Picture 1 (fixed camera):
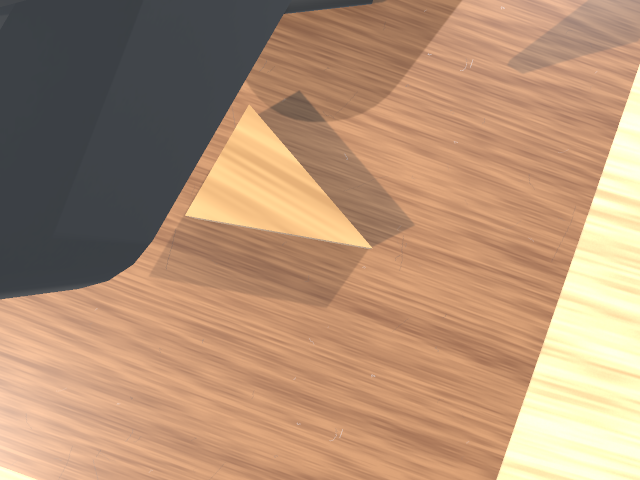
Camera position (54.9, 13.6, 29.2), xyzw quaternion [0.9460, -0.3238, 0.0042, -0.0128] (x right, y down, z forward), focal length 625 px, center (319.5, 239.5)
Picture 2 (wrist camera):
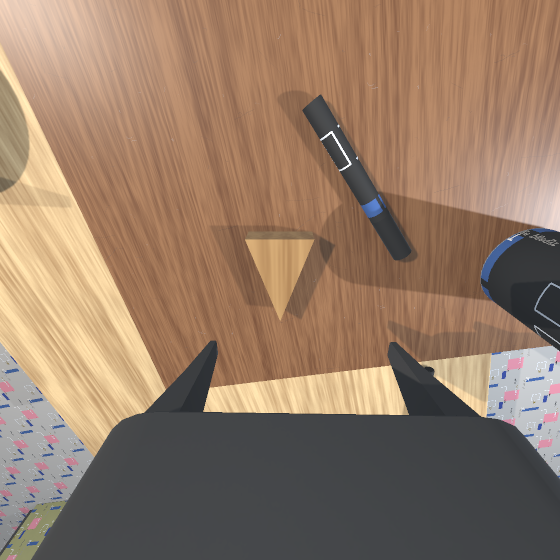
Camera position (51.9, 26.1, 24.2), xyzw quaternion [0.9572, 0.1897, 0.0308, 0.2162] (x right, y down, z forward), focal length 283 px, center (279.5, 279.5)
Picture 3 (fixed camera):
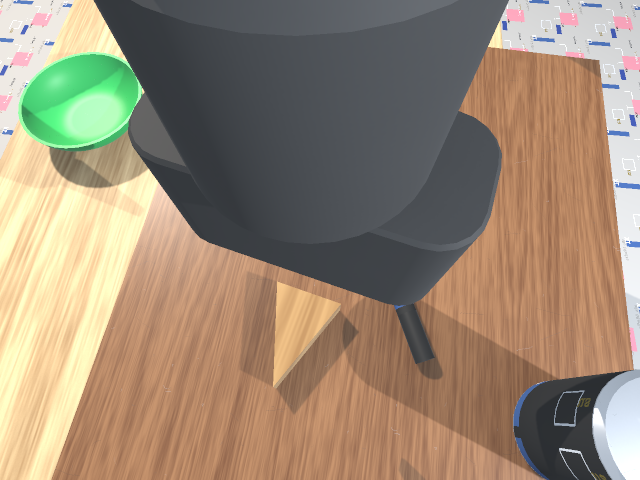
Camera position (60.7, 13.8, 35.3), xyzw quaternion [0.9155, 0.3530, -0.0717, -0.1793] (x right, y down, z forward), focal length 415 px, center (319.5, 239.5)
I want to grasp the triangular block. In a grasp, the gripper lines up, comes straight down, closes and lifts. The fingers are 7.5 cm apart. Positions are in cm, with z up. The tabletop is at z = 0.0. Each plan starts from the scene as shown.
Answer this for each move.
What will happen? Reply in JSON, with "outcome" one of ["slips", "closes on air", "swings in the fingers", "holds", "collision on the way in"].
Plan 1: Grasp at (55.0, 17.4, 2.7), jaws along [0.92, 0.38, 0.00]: {"outcome": "closes on air"}
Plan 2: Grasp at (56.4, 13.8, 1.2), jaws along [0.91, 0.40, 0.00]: {"outcome": "holds"}
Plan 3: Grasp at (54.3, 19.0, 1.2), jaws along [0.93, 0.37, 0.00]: {"outcome": "holds"}
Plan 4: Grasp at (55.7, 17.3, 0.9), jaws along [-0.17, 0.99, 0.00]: {"outcome": "collision on the way in"}
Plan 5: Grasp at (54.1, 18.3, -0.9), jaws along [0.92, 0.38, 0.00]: {"outcome": "collision on the way in"}
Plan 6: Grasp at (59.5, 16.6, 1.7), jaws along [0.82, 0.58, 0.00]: {"outcome": "collision on the way in"}
